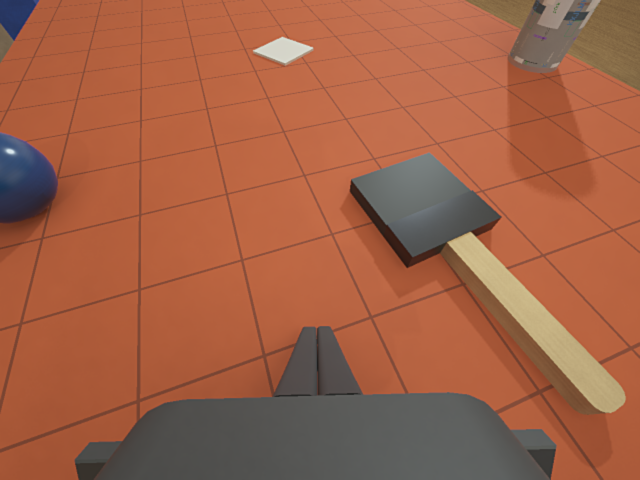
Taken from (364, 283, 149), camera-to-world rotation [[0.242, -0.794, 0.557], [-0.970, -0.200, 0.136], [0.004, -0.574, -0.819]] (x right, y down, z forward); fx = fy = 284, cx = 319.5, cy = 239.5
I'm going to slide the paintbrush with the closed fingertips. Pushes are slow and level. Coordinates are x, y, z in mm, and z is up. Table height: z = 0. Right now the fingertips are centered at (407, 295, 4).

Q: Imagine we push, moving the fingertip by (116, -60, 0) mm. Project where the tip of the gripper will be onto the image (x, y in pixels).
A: (439, 193)

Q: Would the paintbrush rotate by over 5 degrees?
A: Yes.

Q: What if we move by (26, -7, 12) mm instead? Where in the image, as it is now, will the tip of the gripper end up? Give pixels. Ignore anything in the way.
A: (341, 280)
